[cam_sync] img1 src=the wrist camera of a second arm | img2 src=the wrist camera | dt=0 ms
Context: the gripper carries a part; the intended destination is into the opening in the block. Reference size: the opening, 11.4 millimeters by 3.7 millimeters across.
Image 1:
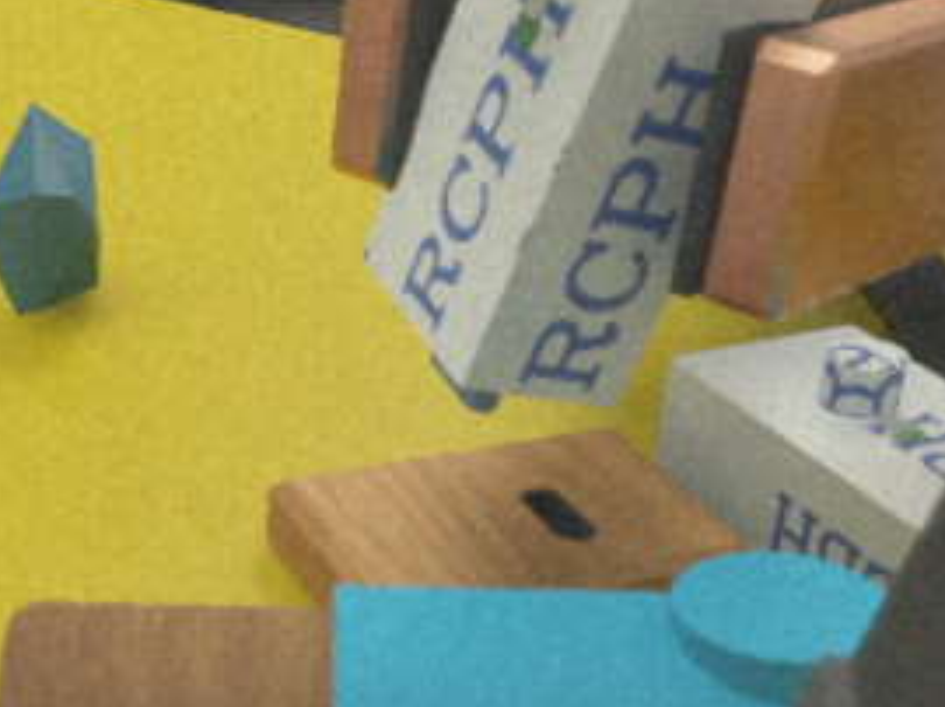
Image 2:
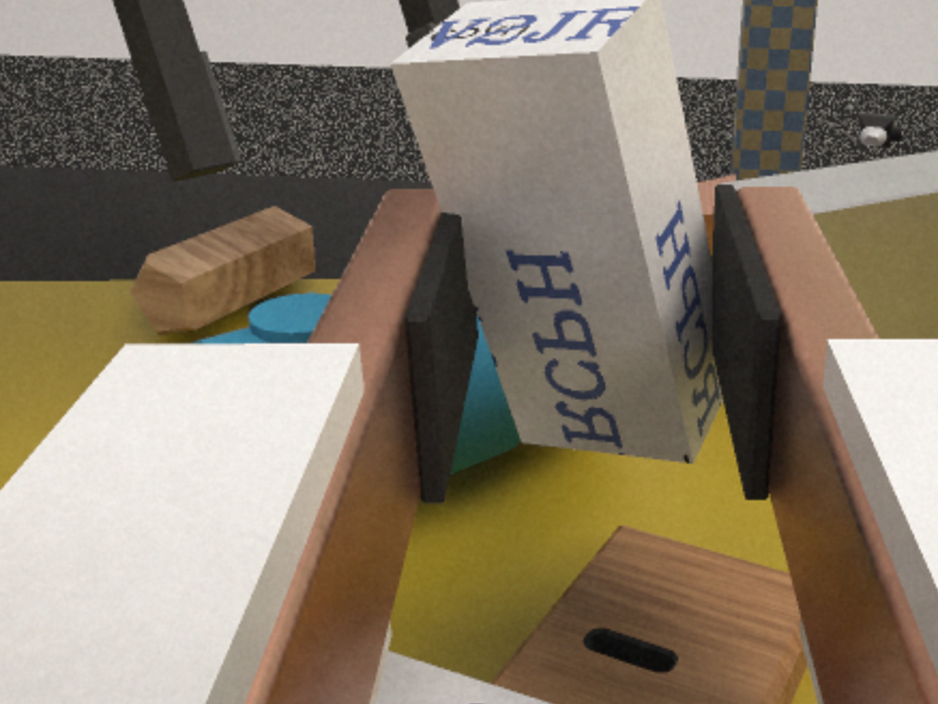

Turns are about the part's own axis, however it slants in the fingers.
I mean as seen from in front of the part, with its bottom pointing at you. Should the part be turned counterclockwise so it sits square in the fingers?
No
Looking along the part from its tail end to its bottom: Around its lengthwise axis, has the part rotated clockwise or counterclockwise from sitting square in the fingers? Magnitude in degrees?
24° clockwise
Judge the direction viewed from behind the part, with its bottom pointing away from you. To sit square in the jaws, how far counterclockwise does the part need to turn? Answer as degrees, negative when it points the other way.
24
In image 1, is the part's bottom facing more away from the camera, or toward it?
Away
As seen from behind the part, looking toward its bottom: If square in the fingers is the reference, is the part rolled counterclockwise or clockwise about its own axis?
Clockwise
